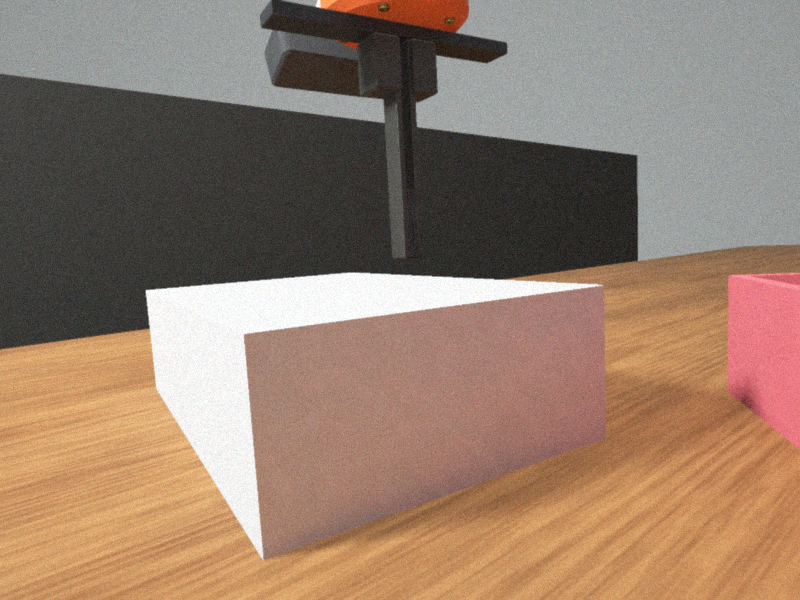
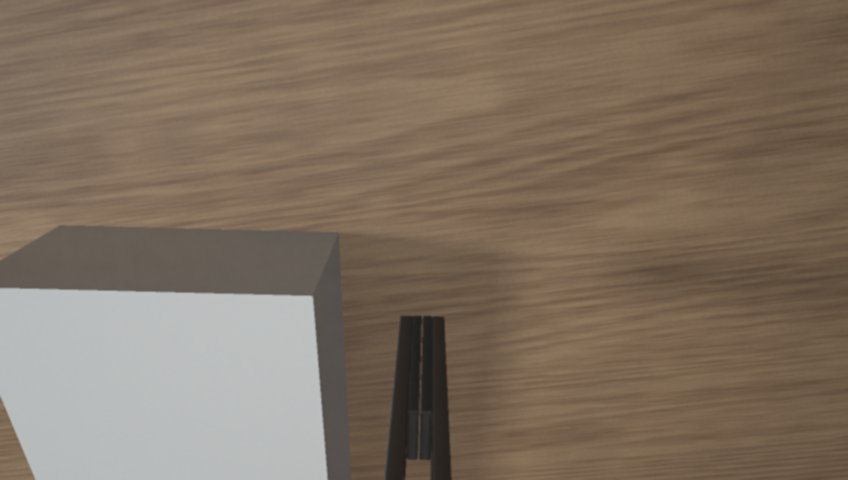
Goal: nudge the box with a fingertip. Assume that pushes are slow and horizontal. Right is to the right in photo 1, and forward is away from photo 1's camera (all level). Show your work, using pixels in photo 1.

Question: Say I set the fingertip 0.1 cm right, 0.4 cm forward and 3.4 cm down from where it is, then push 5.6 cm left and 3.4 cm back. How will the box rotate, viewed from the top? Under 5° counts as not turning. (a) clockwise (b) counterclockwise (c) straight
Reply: Center of mass: (328, 349)
Path: (412, 325) to (286, 344)
Looking along the push, its line passes 6.7 cm right of the center of mass.
Pushing on the right turns it counterclockwise.
Answer: b
